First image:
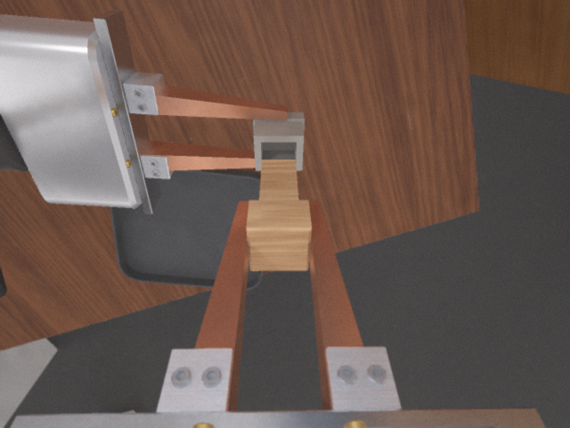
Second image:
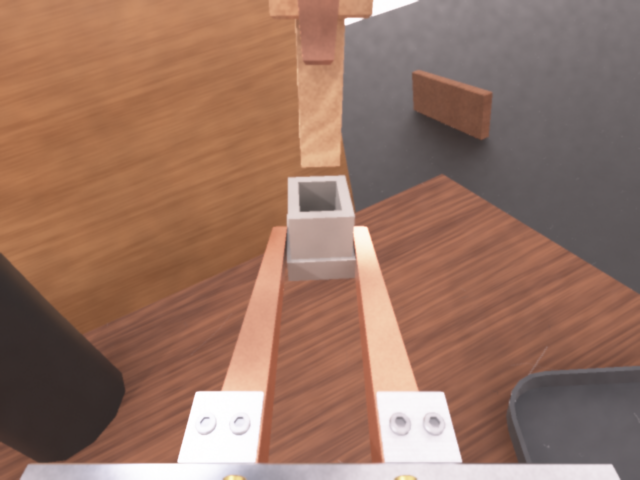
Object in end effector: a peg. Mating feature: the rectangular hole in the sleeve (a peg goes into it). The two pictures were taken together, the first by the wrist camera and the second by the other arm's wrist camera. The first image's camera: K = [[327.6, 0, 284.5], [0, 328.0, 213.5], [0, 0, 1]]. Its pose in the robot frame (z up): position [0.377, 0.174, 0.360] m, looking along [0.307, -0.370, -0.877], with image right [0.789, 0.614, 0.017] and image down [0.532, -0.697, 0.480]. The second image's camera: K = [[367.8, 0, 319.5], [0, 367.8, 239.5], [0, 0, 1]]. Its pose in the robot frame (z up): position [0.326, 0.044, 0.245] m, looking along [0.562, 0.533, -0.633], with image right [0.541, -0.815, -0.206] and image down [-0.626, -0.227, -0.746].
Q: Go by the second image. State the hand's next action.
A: It's lined up and straight, so guide it straight in.
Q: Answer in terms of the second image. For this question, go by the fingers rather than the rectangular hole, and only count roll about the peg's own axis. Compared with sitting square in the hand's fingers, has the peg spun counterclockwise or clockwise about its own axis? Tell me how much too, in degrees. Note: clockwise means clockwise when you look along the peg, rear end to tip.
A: 0 deg
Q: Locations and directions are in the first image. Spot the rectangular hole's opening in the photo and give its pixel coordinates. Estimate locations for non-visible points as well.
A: [278, 153]
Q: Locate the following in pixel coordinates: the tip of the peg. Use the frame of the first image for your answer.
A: [278, 169]
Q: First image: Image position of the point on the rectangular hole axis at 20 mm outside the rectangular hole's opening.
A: [278, 172]
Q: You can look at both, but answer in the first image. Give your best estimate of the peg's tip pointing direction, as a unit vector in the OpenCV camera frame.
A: [-0.02, -0.65, 0.76]
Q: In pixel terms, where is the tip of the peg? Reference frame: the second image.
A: [318, 154]
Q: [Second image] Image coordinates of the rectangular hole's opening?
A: [318, 195]
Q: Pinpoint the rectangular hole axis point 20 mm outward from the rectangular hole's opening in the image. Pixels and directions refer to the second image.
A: [318, 147]
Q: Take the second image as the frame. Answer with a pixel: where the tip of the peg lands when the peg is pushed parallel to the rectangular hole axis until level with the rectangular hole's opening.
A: [318, 195]
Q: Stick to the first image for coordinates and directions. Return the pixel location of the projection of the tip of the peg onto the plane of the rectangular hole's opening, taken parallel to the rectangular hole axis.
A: [278, 153]
